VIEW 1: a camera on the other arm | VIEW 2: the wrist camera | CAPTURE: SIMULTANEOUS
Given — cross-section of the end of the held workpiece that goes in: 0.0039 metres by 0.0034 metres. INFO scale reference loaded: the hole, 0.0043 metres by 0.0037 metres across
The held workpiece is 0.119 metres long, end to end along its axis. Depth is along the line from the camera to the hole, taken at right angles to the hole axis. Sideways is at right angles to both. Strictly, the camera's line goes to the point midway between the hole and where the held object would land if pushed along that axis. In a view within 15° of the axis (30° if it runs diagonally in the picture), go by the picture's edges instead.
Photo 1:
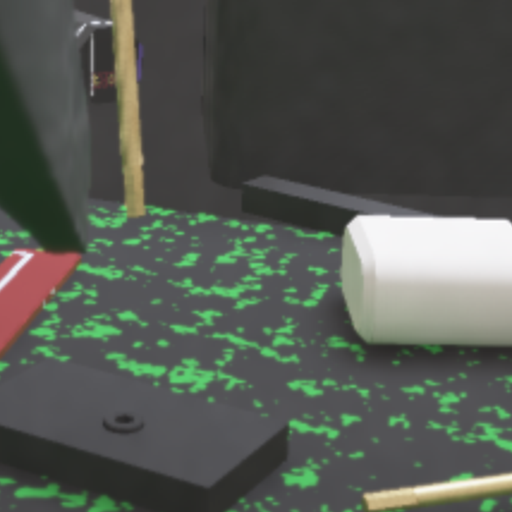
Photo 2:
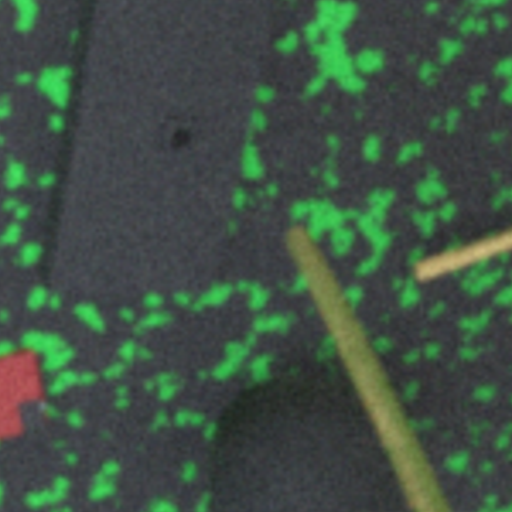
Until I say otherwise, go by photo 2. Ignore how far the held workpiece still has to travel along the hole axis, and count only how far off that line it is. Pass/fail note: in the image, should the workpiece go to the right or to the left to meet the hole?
To the left
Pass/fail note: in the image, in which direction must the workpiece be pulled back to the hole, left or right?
Left
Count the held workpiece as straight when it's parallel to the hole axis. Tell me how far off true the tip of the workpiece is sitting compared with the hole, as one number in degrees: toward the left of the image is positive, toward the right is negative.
-10°
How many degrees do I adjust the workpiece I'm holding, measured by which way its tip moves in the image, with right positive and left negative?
-10°
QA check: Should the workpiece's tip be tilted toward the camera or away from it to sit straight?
The tip should be tilted 2° away from the camera.
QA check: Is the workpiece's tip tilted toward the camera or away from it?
The tip is tilted 2° toward the camera.
